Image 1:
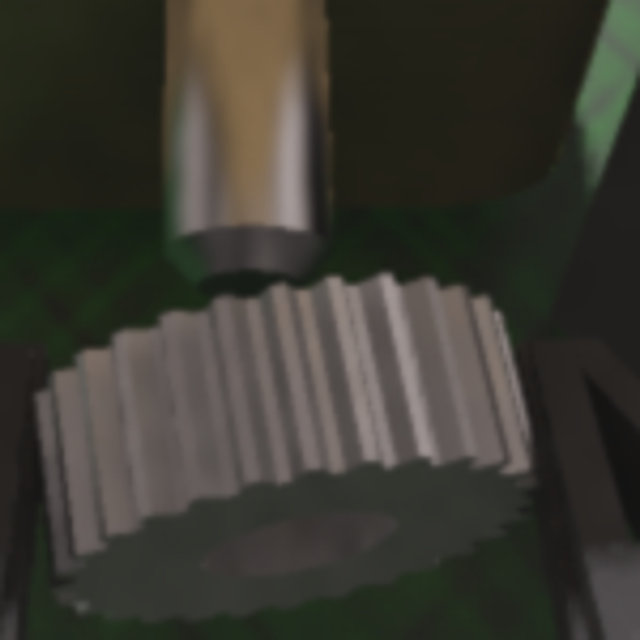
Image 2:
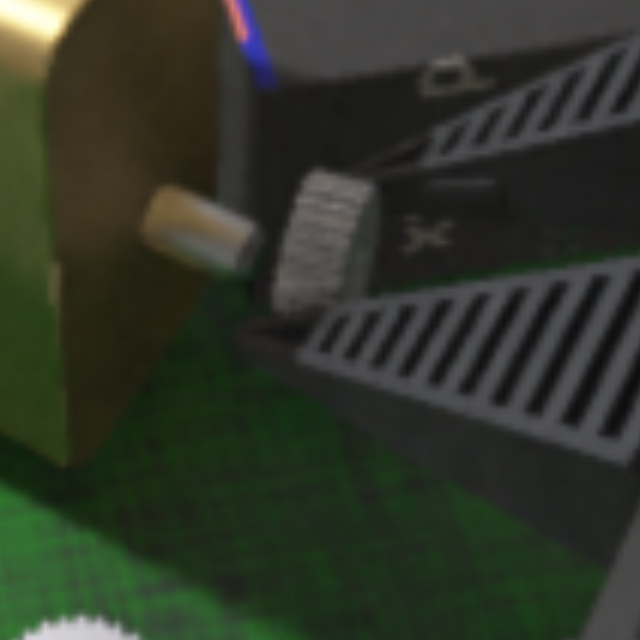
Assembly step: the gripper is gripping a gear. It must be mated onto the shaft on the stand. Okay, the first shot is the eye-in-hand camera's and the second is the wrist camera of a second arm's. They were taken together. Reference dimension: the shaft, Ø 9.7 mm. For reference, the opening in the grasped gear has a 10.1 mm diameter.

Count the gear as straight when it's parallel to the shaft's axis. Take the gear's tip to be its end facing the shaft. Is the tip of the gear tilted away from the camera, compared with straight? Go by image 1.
Yes
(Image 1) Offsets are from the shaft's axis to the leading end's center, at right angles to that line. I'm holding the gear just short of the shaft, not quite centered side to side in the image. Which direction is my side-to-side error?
Rightward.
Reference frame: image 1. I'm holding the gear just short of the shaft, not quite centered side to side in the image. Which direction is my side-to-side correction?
Leftward.
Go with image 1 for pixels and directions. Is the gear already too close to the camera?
Yes
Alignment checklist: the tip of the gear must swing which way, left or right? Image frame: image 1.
right
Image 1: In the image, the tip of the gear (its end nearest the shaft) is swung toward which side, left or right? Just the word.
left
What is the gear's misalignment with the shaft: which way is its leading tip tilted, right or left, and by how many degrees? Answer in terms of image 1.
Left, 10 degrees
